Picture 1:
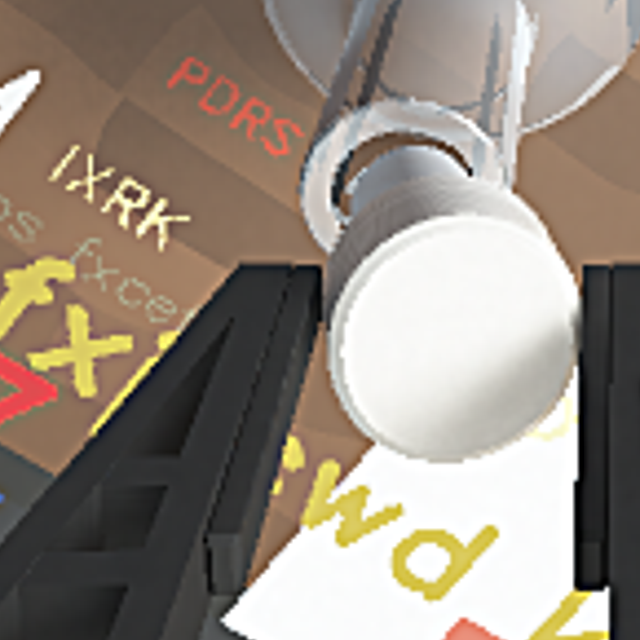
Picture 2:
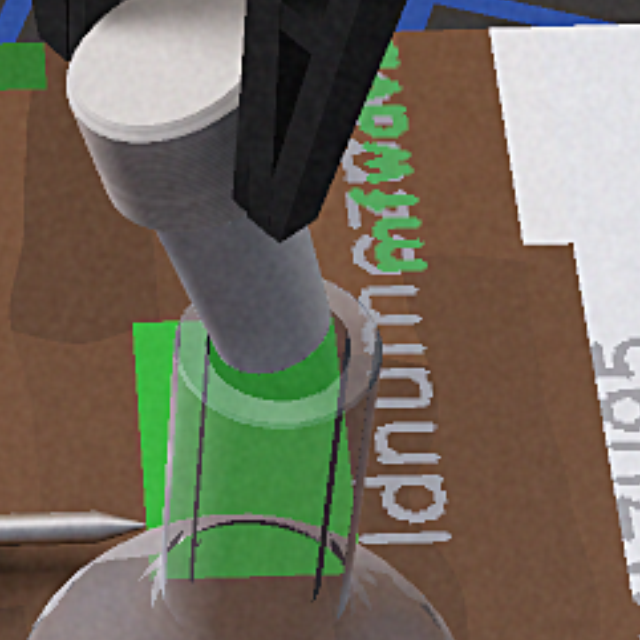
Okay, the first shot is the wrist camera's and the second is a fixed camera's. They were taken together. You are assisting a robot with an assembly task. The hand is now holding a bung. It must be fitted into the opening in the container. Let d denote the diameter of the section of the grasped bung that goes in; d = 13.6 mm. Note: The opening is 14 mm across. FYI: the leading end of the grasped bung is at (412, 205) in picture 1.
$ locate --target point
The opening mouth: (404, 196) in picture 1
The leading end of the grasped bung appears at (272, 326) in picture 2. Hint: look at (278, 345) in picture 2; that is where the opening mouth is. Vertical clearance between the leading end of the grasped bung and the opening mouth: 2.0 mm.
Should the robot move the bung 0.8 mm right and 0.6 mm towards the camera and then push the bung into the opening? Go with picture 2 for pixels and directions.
Not yet. Tilt the bung's back end 18 degrees right, pivoting on its tip. Then make that move, and guide it straight in.
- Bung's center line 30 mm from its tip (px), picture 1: (449, 312)
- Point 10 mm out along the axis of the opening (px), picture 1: (392, 252)
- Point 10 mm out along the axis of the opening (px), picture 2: (285, 274)
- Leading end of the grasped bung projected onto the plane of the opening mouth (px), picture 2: (270, 340)
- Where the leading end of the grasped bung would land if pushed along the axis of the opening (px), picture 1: (415, 195)
